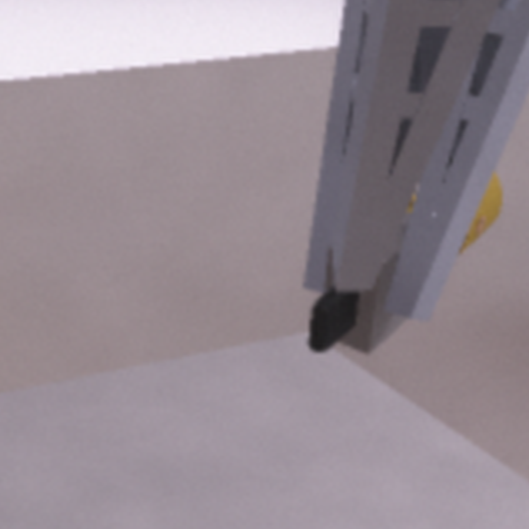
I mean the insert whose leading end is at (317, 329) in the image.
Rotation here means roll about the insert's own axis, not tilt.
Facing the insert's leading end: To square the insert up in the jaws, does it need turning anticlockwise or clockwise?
Anticlockwise
